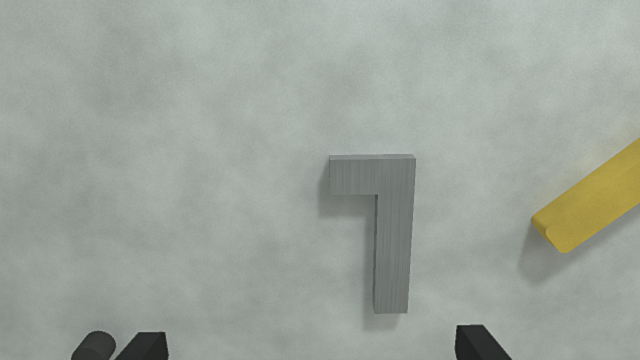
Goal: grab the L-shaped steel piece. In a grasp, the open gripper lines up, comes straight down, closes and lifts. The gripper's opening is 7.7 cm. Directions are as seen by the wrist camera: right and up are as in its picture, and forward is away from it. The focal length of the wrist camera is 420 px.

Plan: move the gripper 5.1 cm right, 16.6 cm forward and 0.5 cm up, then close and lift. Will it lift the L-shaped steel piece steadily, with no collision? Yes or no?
Yes

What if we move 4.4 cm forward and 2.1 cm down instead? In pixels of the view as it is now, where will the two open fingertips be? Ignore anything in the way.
(210, 354) and (417, 350)

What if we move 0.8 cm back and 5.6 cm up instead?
(155, 128) and (465, 121)

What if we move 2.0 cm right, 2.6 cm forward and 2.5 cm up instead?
(255, 237) and (489, 232)

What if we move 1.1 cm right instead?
(206, 343) and (495, 337)

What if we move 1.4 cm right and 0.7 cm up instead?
(218, 315) and (507, 309)

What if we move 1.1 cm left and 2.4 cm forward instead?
(158, 314) and (396, 309)
